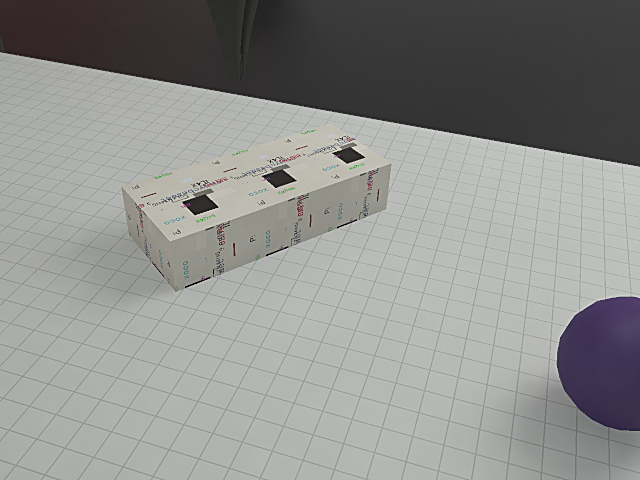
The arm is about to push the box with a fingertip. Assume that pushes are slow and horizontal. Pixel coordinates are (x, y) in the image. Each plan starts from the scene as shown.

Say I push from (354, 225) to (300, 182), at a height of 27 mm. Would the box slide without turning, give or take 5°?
No.

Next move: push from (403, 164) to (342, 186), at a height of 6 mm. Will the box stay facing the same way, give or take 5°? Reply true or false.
true

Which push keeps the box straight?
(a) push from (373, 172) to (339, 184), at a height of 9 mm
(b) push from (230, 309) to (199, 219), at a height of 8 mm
(a)

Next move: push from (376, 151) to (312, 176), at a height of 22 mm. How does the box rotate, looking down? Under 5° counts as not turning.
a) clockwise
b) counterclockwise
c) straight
c

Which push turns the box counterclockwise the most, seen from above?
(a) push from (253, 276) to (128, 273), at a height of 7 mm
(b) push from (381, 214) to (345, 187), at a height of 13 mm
(b)
